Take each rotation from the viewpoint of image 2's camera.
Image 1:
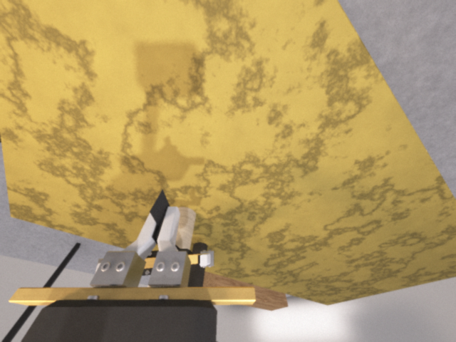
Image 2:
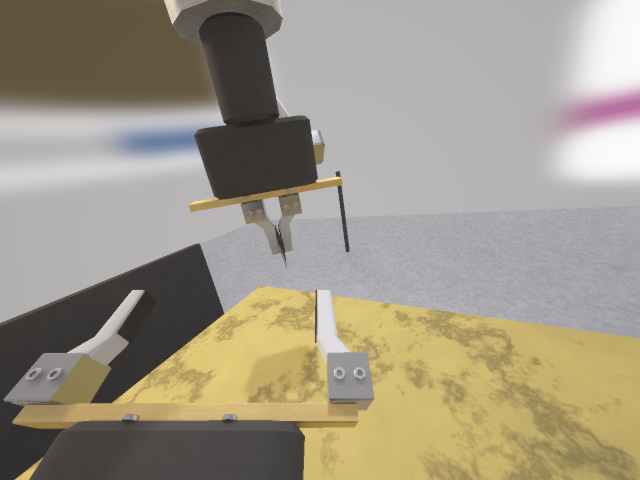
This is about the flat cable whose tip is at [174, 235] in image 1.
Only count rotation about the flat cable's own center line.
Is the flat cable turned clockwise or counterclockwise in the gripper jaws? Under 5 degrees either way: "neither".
counterclockwise
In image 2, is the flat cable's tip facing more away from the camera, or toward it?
toward
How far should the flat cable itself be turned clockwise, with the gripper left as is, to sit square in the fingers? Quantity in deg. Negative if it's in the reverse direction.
+8
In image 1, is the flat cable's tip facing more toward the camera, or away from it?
away
